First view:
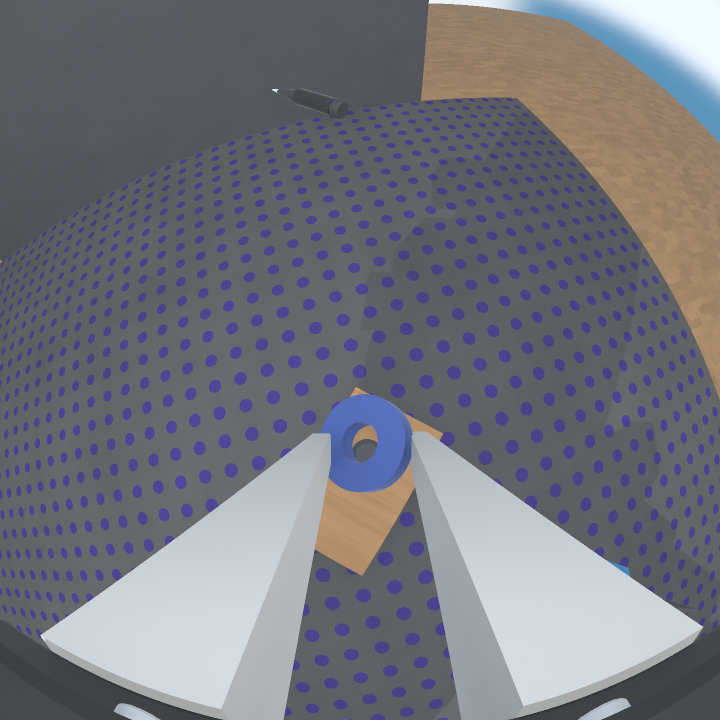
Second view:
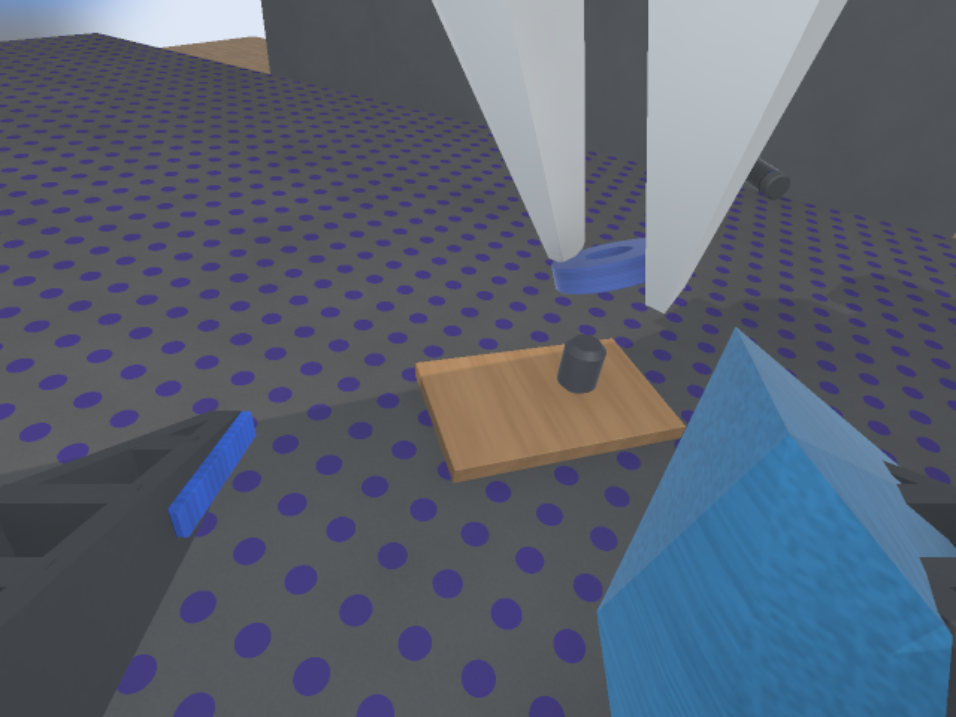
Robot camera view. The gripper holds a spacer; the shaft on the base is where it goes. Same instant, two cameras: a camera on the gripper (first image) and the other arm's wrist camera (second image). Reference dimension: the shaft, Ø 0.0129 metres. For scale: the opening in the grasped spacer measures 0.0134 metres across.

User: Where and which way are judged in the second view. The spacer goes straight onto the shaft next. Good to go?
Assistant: Not yet. Tilt the spacer's tail end 25° right and 14° closer to the camera, pivoting on its lower end. Shift the spacer 2 mm left and 1 mm closer to the camera. Then slide it straight on.
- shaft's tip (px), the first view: [367, 454]
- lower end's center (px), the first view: [369, 445]
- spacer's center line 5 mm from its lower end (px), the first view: [362, 443]
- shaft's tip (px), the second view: [587, 343]
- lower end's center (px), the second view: [612, 277]
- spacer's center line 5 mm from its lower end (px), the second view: [609, 259]
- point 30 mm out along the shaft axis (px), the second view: [612, 254]
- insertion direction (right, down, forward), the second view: [-0.10, 0.78, 0.62]
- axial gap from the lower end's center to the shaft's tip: 23 mm
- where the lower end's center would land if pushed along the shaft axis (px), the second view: [592, 343]
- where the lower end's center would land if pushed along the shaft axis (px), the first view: [370, 451]

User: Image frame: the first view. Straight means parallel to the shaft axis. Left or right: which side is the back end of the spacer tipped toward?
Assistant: Left

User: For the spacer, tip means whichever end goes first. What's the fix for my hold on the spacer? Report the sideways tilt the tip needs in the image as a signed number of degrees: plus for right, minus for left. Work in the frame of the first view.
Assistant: -28°

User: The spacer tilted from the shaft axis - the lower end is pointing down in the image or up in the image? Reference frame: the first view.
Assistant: down

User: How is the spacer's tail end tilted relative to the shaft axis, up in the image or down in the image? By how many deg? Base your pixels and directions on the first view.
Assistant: up, 2°
